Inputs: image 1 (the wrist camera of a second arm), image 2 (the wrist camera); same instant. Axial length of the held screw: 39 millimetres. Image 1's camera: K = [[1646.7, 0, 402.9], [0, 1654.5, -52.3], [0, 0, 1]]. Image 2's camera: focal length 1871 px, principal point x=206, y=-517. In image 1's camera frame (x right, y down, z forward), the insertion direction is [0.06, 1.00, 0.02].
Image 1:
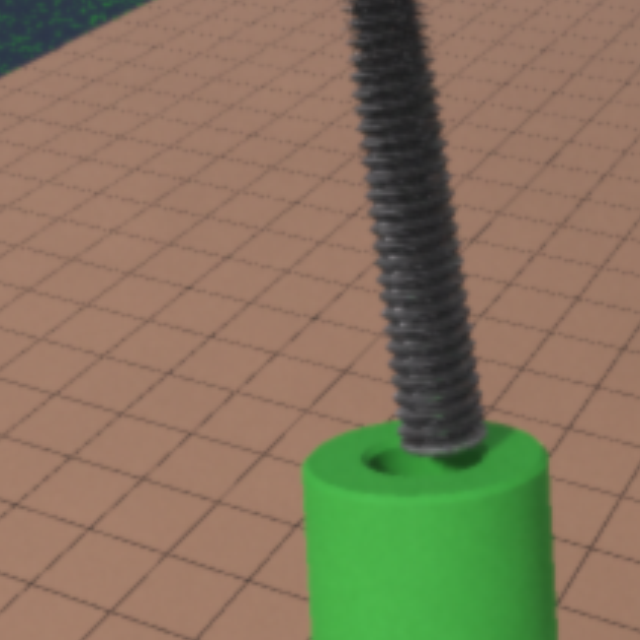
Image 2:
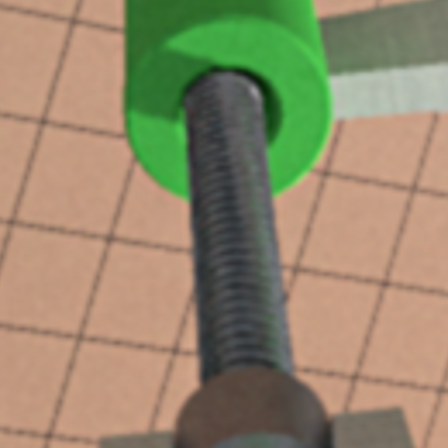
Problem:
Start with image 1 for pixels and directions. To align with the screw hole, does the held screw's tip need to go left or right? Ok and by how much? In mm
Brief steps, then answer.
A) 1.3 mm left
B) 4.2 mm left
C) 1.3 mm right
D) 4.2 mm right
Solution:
Leading end at x=443, y=442, screw hole at x=424, y=454
Gap along the axis ≈ 0.6 mm
Pushed straight in, it lands at x=444, y=451
Its miss has a component of 19.8 px right
Scale that way ≈ 15.31 px/mm
Offset = 19.8 / 15.31 = 1.3 mm
Answer: A
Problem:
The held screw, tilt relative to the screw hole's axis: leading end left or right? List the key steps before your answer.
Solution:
Leading end at x=443, y=442
20 mm back along its center line: x=402, y=138
If it were straight, that would be at x=427, y=136
The difference has a component of 24.9 px left
At about 15.34 px/mm, that's 24.9 / 15.34 = 1.6 mm
Its tail end leans asin(1.6 / 20) = 5° that way, so its leading end points right
Answer: right
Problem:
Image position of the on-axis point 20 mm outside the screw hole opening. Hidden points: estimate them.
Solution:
x=407, y=147
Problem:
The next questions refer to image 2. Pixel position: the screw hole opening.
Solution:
x=228, y=114
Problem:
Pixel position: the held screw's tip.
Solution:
x=222, y=103
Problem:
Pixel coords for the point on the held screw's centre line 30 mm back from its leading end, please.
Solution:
x=248, y=393
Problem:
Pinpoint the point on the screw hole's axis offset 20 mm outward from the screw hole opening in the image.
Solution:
x=243, y=271
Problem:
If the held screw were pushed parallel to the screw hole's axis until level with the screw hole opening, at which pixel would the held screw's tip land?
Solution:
x=221, y=99
